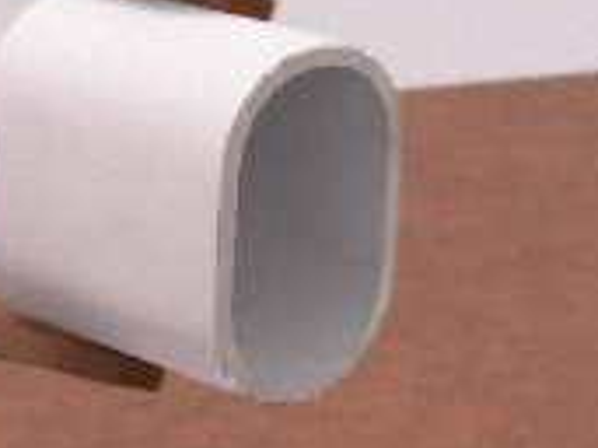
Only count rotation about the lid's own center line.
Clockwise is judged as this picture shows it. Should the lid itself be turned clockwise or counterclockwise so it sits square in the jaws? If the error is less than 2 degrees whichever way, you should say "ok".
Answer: Clockwise
